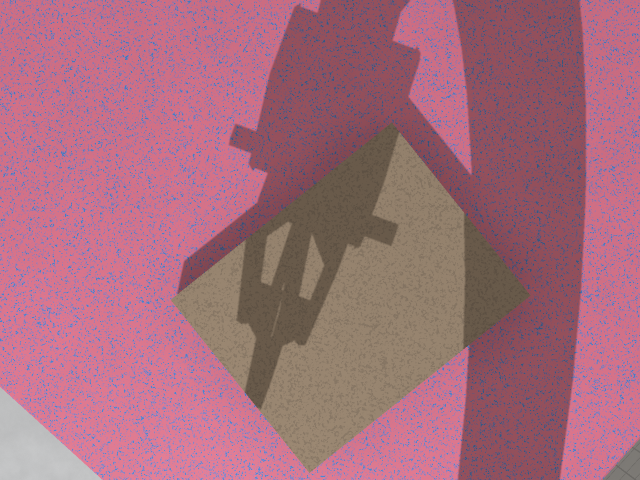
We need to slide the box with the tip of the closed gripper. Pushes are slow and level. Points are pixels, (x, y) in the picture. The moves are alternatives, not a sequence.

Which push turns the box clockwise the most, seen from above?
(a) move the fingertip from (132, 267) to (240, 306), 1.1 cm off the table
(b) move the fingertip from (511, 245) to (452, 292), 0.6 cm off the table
(b)

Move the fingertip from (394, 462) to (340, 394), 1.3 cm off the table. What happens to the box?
It slides, and turns clockwise by about 10° (seen from above).

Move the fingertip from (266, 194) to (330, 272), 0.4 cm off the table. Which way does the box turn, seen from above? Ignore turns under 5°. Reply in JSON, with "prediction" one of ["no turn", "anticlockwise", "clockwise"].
{"prediction": "no turn"}

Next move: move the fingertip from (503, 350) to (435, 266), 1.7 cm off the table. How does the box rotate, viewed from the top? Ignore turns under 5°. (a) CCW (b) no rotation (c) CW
a

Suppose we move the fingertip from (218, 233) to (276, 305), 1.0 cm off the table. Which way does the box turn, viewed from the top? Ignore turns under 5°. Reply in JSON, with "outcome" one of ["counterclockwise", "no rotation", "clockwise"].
{"outcome": "counterclockwise"}

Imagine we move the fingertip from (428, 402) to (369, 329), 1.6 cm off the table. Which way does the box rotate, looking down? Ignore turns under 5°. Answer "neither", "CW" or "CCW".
neither
